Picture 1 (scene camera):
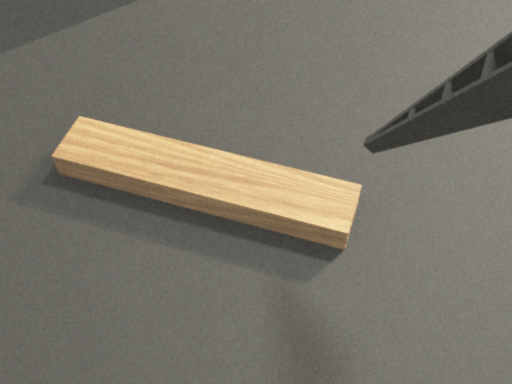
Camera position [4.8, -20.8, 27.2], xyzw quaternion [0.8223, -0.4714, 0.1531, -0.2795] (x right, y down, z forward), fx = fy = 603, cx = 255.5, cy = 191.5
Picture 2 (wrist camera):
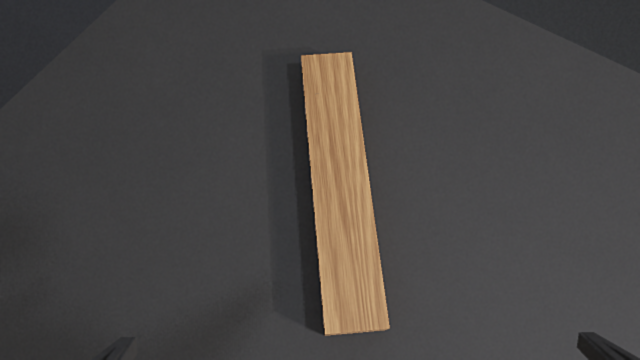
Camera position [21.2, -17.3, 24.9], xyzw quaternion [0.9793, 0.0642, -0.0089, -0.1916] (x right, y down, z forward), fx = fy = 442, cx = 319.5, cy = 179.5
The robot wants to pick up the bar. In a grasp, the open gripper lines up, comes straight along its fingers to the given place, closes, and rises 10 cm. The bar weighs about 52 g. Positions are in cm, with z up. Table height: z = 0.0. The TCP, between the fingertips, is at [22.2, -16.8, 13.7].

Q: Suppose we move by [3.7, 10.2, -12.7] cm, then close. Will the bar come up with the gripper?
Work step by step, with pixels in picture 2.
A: Open fingertips: [329, 176] and [508, 175]
Their height above the table: 1.0 cm
Way in: a finger hits the bar at [328, 182].
Answer: No

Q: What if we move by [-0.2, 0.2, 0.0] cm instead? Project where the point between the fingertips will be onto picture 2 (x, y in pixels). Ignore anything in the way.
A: [348, 333]

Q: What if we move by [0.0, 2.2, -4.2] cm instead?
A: [353, 278]
